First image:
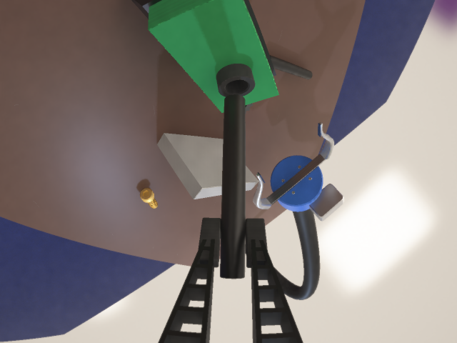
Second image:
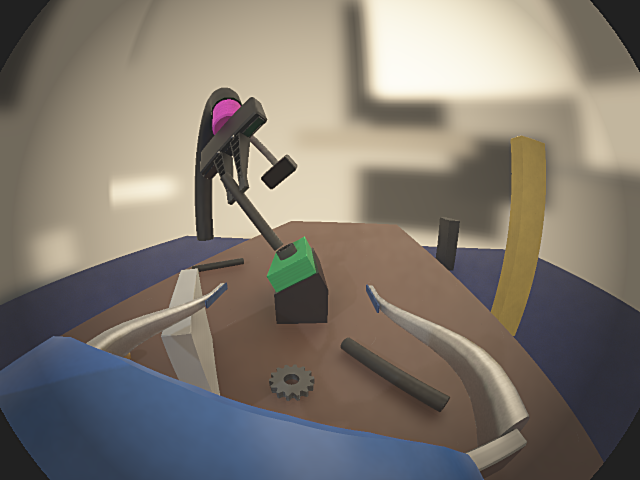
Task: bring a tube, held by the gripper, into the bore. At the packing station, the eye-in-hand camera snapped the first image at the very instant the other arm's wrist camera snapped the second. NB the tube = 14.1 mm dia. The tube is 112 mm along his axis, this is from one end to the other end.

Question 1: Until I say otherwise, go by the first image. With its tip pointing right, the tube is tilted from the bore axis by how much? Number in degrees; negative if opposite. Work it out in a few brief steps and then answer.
Tip at (234, 100)
50 mm back along its center line: (234, 171)
If it were straight, that would be at (249, 170)
The difference has a component of 15.1 px left
At about 1.67 px/mm, that's 15.1 / 1.67 = 9.0 mm
Its rear end leans asin(9.0 / 50) = 10° that way, so its tip points right
Final answer: 10
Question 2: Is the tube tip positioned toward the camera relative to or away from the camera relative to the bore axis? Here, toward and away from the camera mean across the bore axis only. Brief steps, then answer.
The first image: tip at (234, 100), bore at (236, 87)
The second image: tip at (279, 247), bore at (284, 247)
Let g be the gap along the axis, d the offset away from the first image's camera, and s the offset to the right in the first image
s ≈ -3.2 mm
In the first image it looks 7.9 mm out along the axis: 0.82 g + 0.57 d + 0.01 s = 7.9
In the second image it looks 3.6 mm out along the axis: 0.98 g - 0.17 d - 0.07 s = 3.6
Solving: g = 4.7 mm, d = 7.2 mm
Final answer: away
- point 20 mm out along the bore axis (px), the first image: (242, 113)
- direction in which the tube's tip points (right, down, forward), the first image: [0.02, -0.96, 0.30]
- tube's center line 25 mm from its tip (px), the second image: (266, 231)
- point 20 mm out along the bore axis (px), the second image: (276, 233)
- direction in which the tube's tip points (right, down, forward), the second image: [0.60, 0.78, 0.16]
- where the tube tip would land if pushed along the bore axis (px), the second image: (280, 250)
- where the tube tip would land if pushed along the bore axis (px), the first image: (233, 94)
